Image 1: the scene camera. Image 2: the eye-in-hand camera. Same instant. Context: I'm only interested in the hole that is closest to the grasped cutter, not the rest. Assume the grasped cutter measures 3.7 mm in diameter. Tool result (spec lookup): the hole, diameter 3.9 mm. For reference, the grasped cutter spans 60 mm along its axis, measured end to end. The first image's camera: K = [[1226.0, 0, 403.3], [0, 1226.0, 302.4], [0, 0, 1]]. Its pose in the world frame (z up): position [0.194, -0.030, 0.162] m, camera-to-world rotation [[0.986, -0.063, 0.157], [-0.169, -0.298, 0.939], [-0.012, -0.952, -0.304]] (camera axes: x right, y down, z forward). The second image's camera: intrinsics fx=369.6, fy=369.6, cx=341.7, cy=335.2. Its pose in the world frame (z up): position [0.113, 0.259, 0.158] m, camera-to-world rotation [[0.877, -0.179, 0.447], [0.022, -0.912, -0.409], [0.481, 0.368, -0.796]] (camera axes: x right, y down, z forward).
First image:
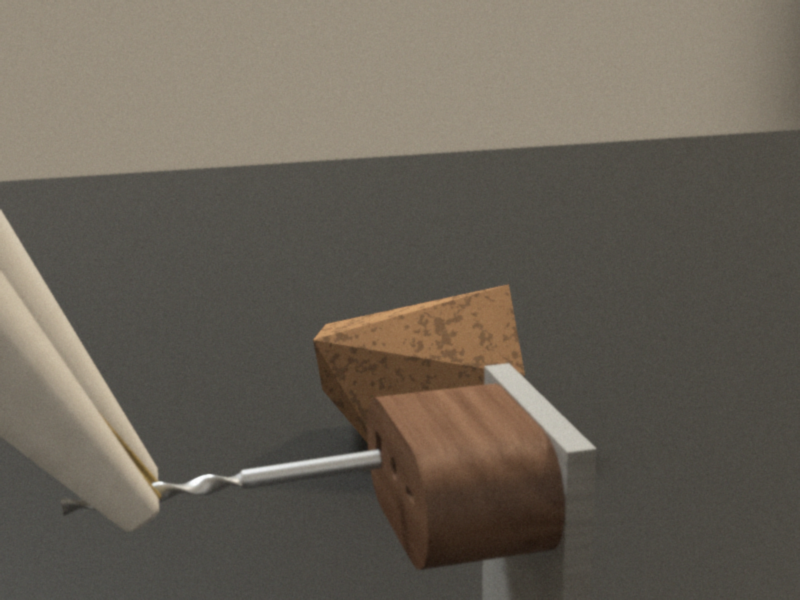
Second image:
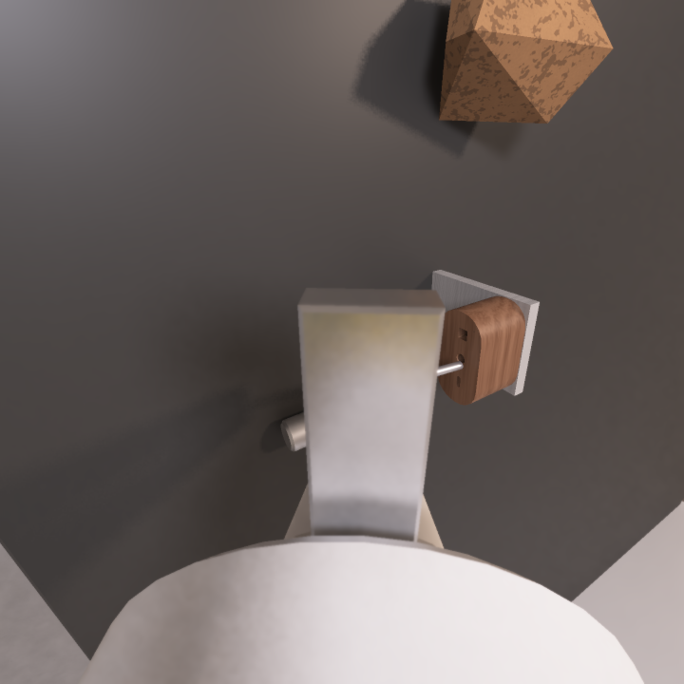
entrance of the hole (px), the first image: [393, 468]
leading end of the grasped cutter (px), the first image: [381, 458]
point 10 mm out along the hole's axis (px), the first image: [343, 475]
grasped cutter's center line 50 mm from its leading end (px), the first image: [118, 498]
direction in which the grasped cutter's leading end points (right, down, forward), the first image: [0.98, -0.13, 0.17]
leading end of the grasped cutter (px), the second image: [460, 364]
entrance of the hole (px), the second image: [460, 358]
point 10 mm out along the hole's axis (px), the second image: [442, 365]
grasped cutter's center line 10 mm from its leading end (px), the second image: [441, 370]
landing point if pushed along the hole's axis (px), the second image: [465, 363]
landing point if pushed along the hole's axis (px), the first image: [394, 457]
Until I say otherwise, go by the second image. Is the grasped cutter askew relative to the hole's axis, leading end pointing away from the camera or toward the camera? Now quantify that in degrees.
0.0 degrees
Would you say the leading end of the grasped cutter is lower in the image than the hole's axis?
yes
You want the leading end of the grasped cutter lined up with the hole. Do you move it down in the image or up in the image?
up
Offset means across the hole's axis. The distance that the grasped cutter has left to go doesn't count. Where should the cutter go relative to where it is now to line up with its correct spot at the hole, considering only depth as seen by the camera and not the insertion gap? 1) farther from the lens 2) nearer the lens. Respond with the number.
1
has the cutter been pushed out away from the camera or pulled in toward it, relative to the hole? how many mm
pulled in toward the camera, 1.6 mm
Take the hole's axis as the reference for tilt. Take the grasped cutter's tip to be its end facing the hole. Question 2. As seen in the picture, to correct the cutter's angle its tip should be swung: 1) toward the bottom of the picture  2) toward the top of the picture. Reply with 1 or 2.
2
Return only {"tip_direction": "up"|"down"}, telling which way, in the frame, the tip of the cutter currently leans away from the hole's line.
{"tip_direction": "down"}
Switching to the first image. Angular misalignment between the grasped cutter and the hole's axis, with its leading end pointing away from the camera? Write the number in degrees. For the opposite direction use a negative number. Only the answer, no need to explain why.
-4.9
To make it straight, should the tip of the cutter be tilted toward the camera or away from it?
The tip should be tilted 4.9° away from the camera.
